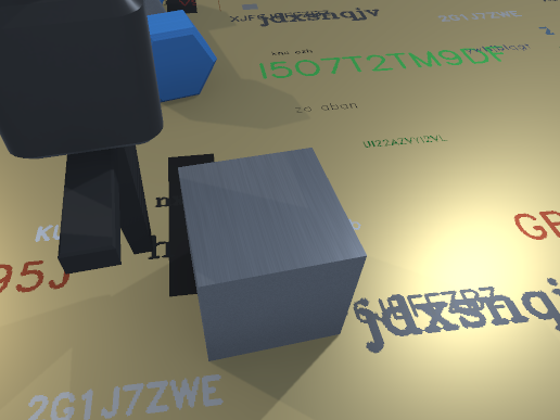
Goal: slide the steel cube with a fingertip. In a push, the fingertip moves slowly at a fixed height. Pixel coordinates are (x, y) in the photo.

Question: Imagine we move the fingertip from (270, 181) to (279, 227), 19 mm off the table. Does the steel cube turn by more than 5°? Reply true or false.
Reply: true
